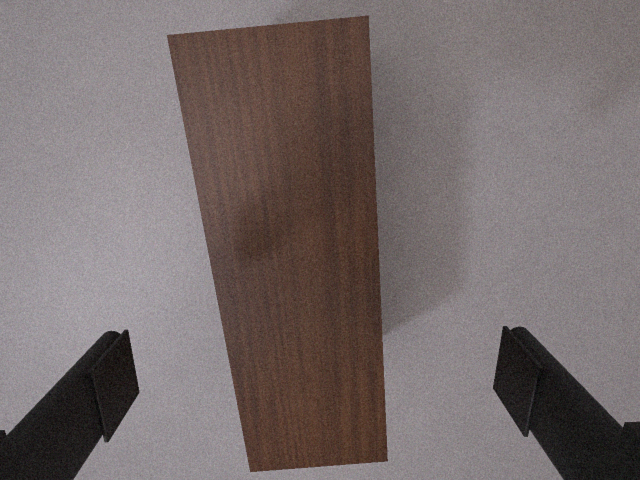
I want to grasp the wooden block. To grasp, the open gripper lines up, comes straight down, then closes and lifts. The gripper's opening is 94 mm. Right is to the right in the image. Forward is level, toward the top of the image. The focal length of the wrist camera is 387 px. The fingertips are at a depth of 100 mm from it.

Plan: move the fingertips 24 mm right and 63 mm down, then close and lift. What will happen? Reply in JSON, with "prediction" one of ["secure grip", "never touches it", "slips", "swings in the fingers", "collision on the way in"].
{"prediction": "collision on the way in"}

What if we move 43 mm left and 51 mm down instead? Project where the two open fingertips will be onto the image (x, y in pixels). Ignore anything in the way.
[79, 281] and [326, 278]

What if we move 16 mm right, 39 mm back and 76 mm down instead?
[250, 333] and [446, 331]
